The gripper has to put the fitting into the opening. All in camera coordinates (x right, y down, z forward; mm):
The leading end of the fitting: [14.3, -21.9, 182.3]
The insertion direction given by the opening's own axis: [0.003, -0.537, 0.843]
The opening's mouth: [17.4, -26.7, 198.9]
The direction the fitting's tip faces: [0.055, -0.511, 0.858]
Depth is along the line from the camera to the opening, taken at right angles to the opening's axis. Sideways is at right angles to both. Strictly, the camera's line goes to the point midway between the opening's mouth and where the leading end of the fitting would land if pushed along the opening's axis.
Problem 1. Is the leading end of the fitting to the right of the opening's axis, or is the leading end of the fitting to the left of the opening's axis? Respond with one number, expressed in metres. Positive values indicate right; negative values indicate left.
-0.0021
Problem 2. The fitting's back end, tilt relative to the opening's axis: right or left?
Left
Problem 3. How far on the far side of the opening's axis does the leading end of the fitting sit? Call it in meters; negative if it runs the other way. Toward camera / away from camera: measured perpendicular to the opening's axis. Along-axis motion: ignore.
-0.0053
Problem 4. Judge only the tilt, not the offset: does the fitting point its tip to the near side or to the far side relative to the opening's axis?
Far side
